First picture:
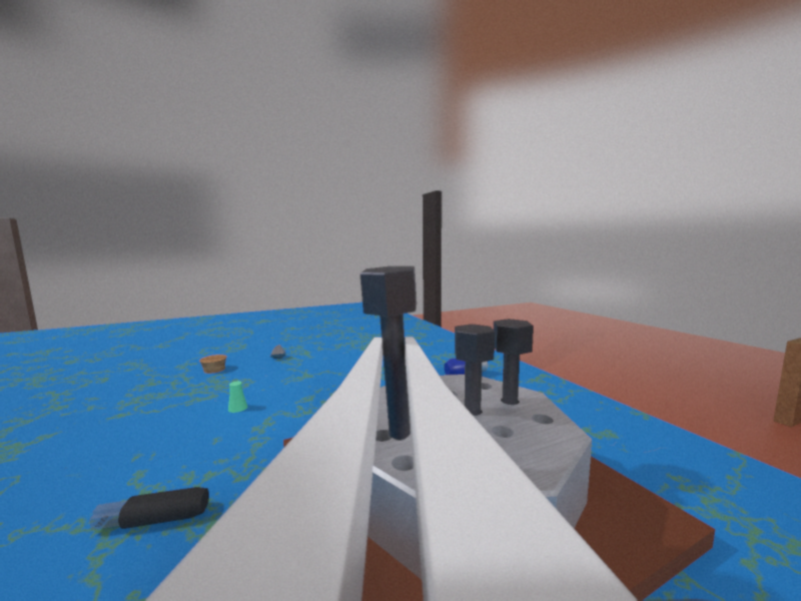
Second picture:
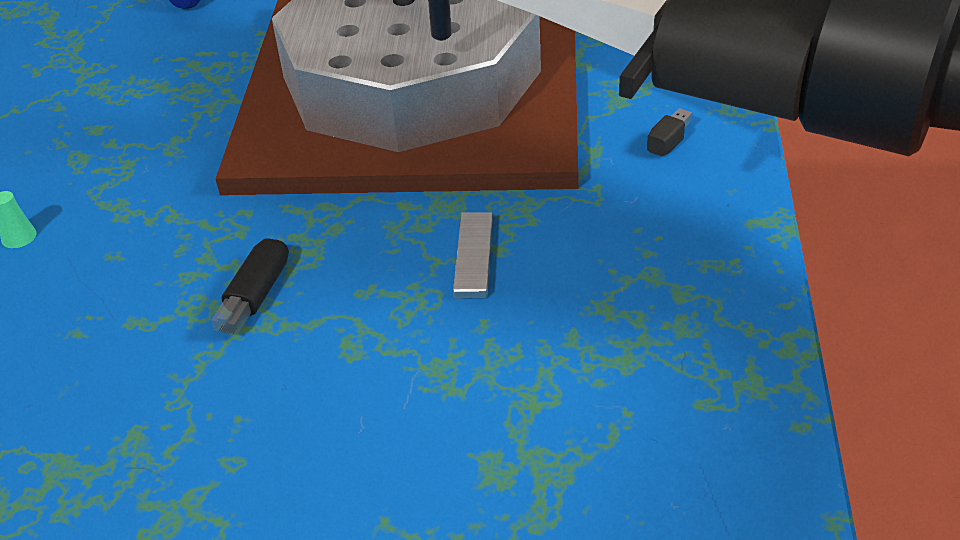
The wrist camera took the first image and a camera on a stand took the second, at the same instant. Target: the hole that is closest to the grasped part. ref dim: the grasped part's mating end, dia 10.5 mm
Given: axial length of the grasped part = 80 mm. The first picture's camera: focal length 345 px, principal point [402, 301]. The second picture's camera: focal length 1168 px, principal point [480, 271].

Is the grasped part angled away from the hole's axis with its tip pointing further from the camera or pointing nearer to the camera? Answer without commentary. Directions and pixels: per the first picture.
further
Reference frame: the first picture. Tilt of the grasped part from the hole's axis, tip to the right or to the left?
right
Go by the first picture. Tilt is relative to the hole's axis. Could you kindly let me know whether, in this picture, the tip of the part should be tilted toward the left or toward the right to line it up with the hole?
The tip should be tilted toward the left.
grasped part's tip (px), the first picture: [400, 436]
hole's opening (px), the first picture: [404, 462]
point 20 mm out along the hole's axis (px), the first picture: [403, 424]
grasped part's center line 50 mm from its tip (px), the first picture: [393, 336]
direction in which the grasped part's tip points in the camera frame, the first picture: [0.06, 0.98, 0.21]
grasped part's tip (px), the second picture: [441, 36]
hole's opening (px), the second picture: [445, 59]
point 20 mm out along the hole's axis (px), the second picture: [441, 24]
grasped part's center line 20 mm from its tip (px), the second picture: [439, 2]
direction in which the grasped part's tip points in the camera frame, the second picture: [0.04, 0.69, 0.72]
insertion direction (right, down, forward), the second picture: [0.06, 0.74, 0.67]
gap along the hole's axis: 13.9 mm
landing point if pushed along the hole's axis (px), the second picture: [443, 60]
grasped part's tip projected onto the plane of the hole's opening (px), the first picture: [400, 462]
